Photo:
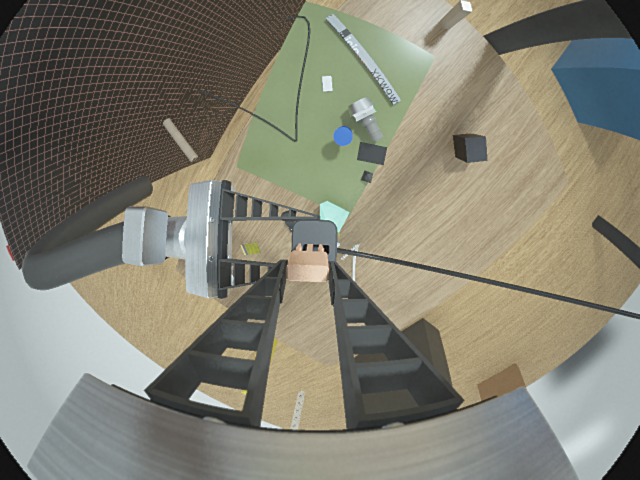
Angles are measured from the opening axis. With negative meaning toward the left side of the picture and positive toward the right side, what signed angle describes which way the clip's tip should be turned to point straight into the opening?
+4°
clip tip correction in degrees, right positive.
4
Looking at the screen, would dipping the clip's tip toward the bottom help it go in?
Yes
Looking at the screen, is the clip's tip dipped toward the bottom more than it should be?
No
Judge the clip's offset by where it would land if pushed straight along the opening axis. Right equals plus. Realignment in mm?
3.9 mm
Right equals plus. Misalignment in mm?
-3.9 mm
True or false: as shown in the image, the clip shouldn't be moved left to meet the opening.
True
